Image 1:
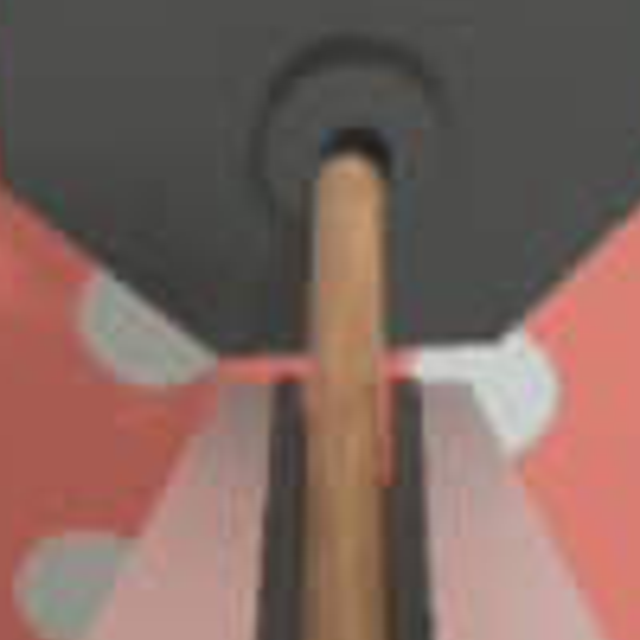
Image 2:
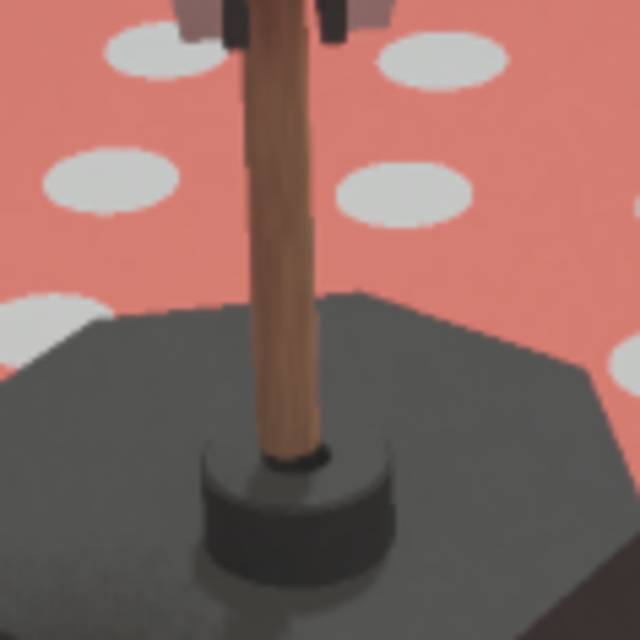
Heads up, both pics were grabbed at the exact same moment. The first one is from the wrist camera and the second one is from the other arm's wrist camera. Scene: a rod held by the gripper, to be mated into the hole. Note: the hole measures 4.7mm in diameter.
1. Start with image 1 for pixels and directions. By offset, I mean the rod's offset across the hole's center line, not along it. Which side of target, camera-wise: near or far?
Far.
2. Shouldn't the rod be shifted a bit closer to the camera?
Yes
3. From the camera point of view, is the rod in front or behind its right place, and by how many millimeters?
Behind, 1.1 mm
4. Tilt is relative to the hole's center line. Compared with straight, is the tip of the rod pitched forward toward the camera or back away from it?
The tip is pitched forward toward the camera.
